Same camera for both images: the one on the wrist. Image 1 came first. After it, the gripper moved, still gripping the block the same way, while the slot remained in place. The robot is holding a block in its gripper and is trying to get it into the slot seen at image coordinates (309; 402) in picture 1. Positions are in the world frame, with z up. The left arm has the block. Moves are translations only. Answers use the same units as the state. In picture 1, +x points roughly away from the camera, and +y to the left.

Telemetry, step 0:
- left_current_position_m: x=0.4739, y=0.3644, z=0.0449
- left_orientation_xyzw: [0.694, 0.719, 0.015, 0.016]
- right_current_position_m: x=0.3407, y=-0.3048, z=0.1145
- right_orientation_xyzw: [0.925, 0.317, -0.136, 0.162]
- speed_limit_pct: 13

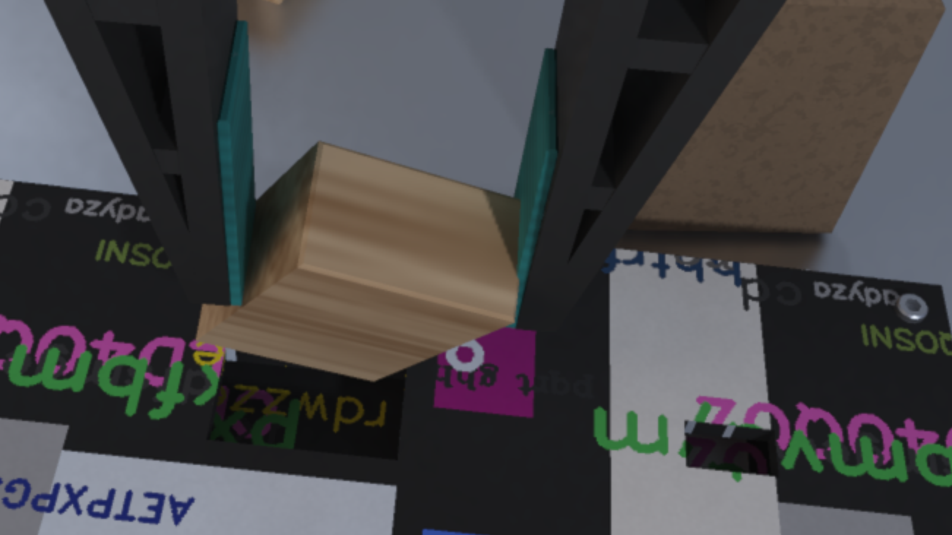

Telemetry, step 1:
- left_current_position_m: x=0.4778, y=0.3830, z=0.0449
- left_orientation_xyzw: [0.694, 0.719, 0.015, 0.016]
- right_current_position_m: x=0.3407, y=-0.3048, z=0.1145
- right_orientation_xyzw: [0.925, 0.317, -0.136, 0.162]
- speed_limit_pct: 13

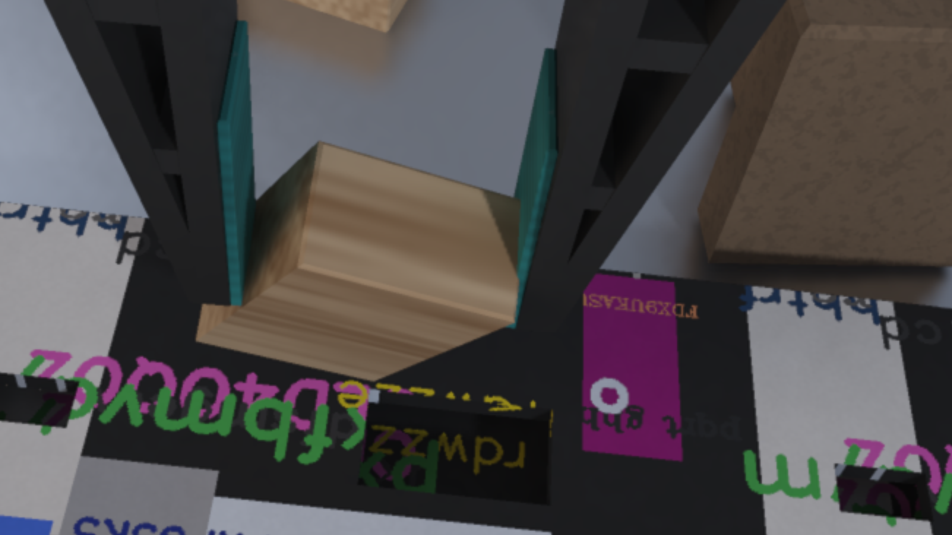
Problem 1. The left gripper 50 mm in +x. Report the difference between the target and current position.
x=0.0500, y=0.0000, z=0.0000
